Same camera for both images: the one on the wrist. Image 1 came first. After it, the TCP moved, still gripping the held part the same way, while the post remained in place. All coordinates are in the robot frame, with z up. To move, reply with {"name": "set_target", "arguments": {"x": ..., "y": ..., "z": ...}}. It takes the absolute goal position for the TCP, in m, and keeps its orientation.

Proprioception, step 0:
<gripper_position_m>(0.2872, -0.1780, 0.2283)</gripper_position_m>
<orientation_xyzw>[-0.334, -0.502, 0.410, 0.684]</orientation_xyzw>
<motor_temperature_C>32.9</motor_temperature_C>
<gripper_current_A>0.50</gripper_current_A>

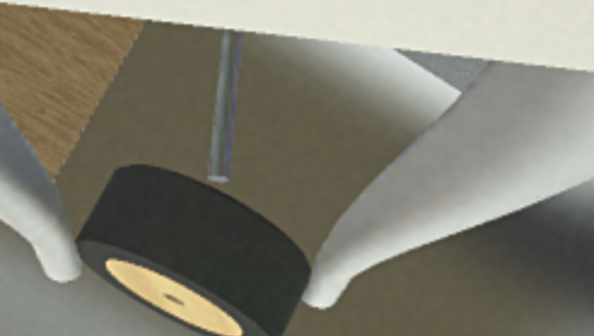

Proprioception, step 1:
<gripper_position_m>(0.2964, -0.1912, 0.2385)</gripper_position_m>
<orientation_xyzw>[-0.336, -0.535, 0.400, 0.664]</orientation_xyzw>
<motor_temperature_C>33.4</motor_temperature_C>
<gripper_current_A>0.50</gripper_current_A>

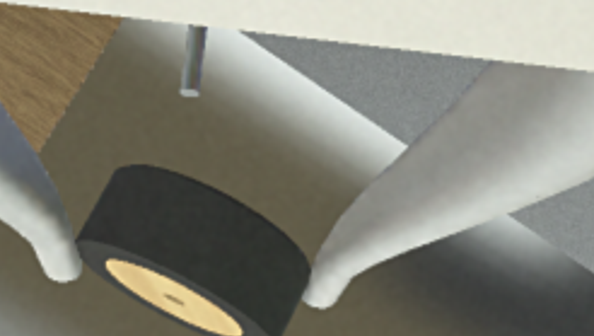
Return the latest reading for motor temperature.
33.4 C

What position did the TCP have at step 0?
(0.2872, -0.1780, 0.2283)

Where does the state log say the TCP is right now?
(0.2964, -0.1912, 0.2385)
